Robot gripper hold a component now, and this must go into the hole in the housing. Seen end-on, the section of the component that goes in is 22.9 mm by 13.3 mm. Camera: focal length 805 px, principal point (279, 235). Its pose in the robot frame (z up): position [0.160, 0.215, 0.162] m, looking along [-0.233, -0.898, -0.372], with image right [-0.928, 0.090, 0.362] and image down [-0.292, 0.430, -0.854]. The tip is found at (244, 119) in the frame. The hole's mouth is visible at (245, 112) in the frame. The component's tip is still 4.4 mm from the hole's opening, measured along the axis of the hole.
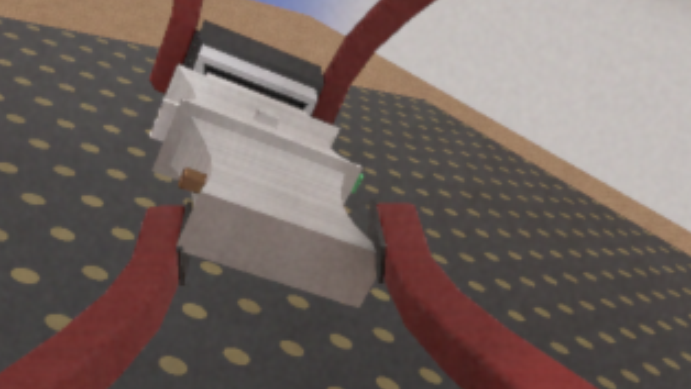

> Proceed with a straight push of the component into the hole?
Not yet. Swing the component's back end 8 degrees left, pivoting on its tip. Turn it 2 degrees counterclockwise, as seen from its back end. Then slide it straight in.

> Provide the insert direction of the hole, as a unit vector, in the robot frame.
[-0.06, -0.99, 0.08]

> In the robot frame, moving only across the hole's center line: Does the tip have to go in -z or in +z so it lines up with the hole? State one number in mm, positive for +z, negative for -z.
0

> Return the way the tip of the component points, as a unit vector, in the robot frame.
[0.06, -1.00, 0.02]

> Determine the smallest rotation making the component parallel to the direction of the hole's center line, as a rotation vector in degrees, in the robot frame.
[-3, 0, -7]

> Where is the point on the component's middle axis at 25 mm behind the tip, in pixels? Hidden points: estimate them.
(257, 164)

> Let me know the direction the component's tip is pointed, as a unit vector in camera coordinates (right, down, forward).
[-0.14, -0.46, 0.87]

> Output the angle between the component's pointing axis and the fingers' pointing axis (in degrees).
8 degrees

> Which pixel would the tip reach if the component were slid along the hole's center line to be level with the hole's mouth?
(245, 112)

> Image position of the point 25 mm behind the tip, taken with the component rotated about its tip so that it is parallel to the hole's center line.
(239, 165)
